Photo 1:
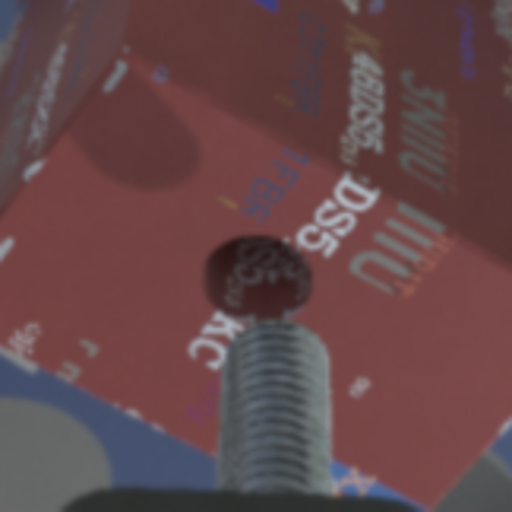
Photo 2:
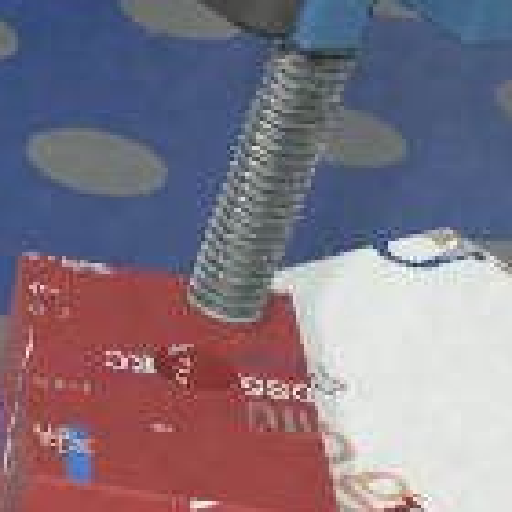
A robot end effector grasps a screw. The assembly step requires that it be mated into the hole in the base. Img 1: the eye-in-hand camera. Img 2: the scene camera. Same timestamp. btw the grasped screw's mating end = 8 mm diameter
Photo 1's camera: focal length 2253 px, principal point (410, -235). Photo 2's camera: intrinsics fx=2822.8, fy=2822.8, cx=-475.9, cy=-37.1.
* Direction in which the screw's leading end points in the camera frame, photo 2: [-0.20, 0.89, 0.42]
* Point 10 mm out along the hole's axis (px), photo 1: (247, 368)
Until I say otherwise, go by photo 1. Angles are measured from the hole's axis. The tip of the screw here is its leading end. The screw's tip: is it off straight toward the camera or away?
Away, by 5°.
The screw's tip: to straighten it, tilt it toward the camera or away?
Toward, by 5°.
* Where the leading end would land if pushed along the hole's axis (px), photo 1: (282, 282)
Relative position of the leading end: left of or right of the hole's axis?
Right
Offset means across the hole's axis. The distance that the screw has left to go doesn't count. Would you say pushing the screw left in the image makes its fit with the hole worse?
No
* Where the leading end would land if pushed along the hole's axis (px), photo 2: (206, 378)
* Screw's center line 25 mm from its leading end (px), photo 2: (299, 91)
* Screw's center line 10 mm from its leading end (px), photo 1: (274, 447)
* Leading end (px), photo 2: (222, 304)
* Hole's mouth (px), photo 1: (257, 280)
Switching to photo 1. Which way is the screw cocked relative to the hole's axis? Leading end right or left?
Left
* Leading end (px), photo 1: (275, 360)
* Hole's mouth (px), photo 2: (195, 368)
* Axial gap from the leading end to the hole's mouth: 9.0 mm
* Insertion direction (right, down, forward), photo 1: [0.01, -0.44, 0.90]
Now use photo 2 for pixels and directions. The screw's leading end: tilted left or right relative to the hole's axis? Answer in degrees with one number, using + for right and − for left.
-6
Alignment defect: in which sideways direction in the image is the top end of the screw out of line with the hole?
Right
